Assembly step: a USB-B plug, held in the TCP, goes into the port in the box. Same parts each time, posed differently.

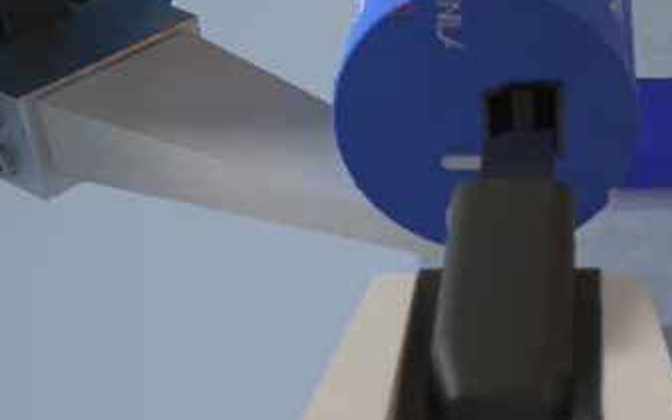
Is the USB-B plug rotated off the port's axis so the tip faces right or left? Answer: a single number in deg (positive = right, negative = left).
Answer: 0

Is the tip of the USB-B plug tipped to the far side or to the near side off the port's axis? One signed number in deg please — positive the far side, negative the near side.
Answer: 0

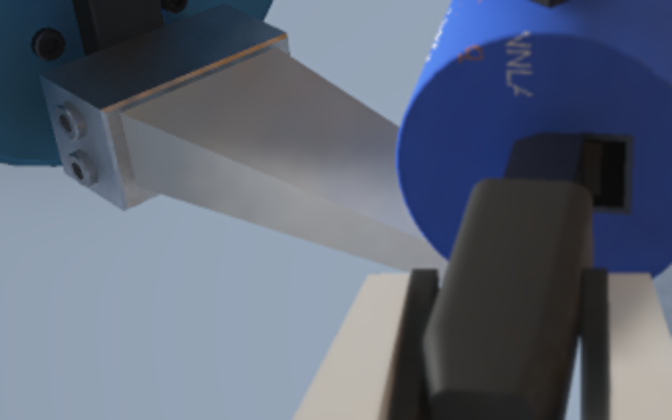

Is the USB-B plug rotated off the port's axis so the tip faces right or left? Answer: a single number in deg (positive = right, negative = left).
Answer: 0

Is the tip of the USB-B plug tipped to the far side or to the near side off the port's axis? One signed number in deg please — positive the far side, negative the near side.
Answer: 0

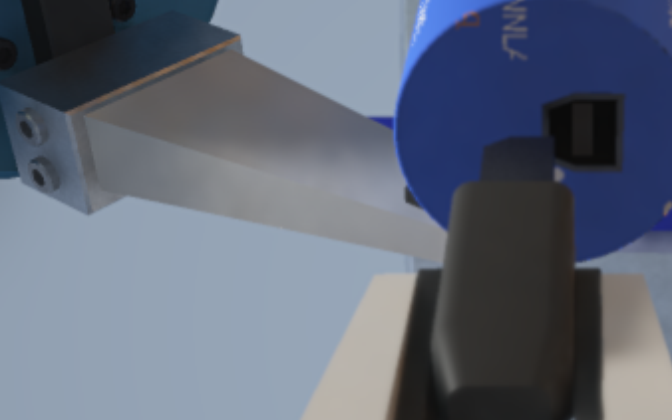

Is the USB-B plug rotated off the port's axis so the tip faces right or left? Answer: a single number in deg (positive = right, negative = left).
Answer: 0

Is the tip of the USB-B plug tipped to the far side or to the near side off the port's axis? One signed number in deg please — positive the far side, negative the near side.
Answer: 0
